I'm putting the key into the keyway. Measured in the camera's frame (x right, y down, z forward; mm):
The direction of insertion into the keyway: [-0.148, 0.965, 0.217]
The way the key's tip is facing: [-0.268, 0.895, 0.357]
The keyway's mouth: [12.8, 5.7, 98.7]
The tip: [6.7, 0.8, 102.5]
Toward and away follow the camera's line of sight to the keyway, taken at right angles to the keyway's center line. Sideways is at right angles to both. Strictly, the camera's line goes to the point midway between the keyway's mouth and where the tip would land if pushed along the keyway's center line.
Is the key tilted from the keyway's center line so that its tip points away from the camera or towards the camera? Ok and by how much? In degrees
7.8° away

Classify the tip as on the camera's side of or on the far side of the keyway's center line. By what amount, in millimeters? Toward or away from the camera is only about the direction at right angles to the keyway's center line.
4 mm to the far side

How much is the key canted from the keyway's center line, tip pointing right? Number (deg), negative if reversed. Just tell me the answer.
-8.2

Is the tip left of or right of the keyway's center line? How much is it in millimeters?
7 mm left
